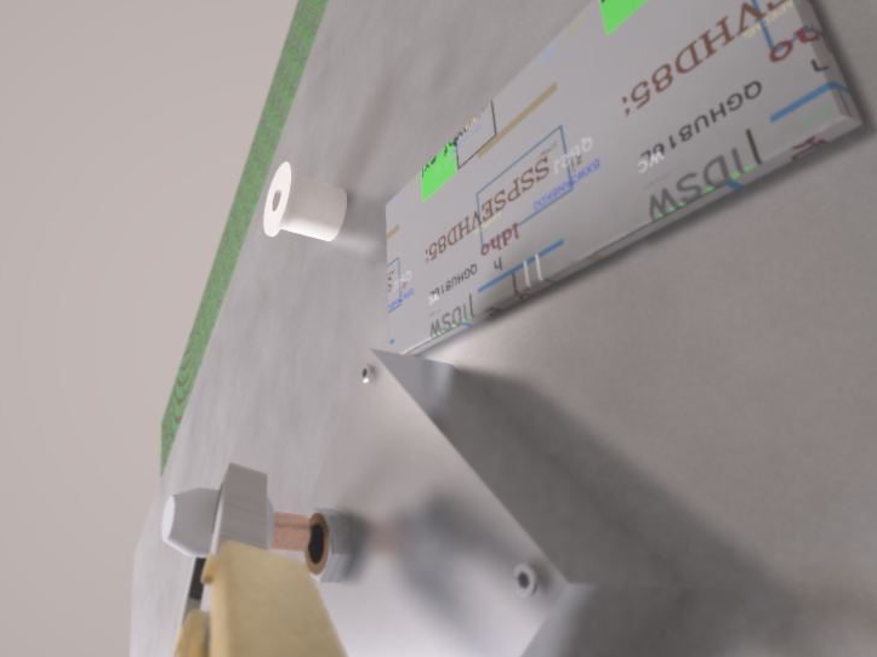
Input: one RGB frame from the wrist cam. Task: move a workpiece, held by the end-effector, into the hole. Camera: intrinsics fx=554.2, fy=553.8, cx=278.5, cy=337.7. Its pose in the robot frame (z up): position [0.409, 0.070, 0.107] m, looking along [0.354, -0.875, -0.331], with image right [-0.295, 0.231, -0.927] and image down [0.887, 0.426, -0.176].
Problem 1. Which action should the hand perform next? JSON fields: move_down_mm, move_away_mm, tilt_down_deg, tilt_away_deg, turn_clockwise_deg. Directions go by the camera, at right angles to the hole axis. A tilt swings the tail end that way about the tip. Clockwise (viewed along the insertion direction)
{"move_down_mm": 2.3, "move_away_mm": -1.6, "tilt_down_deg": 2, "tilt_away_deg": 3, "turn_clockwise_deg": 0}

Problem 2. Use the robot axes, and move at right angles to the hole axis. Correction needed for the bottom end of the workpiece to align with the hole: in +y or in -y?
+y

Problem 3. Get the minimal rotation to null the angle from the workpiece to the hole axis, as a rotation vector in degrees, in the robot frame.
[0, 4, 0]

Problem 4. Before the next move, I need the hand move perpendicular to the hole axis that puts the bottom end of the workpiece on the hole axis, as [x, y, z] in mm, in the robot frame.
[0.6, 2.8, 0.0]

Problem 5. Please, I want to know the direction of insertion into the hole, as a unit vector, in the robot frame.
[0.00, 0.00, -1.00]

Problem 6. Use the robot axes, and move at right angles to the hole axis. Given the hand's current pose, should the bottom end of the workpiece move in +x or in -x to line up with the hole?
+x
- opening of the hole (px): (316, 543)
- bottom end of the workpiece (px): (306, 533)
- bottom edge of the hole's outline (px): (315, 564)
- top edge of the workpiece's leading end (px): (307, 520)
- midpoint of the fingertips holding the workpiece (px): (228, 519)
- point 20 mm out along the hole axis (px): (248, 539)
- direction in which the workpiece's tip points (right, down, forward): [0.91, 0.23, 0.36]
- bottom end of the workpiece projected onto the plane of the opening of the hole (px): (314, 534)
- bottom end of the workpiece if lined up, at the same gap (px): (308, 542)
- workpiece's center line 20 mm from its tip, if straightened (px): (239, 529)
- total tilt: 3.6°
